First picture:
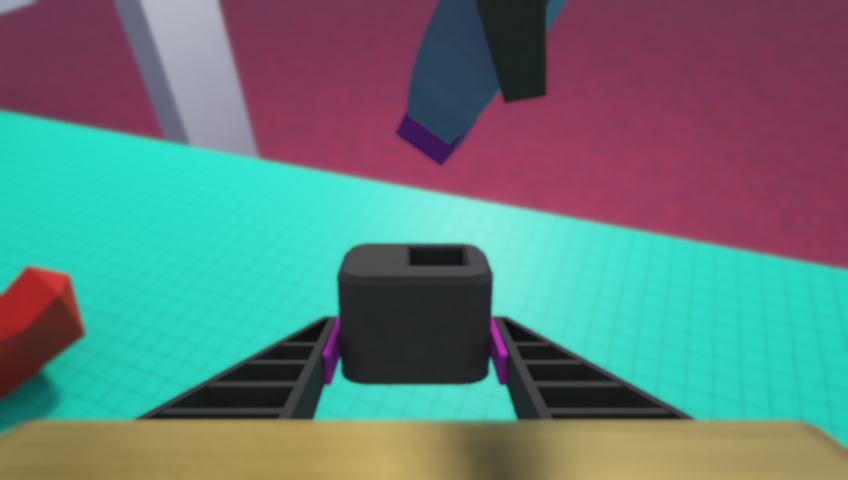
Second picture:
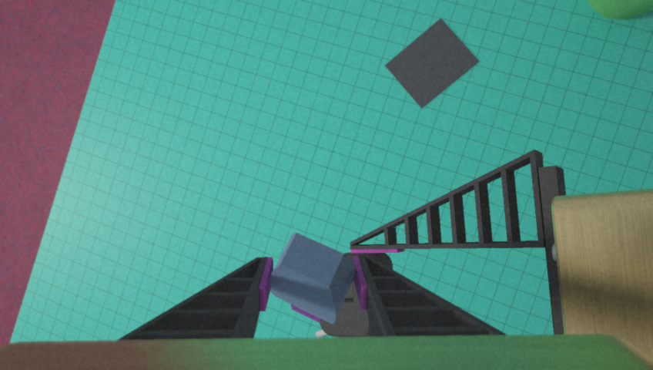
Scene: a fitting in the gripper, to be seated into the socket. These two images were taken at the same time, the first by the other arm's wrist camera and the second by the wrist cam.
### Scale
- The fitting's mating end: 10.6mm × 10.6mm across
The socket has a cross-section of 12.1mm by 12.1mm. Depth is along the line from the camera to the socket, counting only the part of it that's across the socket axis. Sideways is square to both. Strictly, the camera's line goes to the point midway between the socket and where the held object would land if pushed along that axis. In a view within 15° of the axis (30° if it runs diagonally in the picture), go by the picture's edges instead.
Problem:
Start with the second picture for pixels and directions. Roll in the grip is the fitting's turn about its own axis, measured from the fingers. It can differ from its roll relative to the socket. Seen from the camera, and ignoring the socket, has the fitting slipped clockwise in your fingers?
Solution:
Yes

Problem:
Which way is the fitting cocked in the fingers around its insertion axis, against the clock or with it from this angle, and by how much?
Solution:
With the clock, 26°

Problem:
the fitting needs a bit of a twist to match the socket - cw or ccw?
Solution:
ccw

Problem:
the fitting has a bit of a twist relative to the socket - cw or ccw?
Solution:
cw

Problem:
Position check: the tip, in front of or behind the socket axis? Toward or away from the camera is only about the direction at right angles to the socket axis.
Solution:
in front

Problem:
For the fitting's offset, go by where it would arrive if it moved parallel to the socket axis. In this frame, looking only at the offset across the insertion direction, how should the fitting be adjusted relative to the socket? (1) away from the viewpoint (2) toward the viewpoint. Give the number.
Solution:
1

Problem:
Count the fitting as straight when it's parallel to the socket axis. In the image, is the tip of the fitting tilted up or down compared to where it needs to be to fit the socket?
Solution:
down

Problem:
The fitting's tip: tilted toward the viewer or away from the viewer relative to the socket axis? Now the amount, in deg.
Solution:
away, 39 deg

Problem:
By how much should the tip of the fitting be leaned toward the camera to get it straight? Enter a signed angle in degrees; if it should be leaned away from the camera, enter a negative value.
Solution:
39°
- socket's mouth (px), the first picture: (437, 255)
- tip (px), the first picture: (429, 138)
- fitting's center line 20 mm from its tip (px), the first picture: (477, 54)
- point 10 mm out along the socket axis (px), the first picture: (437, 210)
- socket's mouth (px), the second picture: (338, 284)
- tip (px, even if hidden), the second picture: (312, 302)
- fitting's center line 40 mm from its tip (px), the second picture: (312, 267)
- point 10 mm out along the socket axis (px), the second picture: (324, 288)
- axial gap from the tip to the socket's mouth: 25.6 mm
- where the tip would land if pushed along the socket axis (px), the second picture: (348, 290)
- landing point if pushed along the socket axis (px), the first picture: (429, 263)

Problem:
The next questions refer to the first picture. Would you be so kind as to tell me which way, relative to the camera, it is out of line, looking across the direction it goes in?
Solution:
Toward the camera

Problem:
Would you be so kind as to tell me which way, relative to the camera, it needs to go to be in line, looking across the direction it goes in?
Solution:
Away from the camera
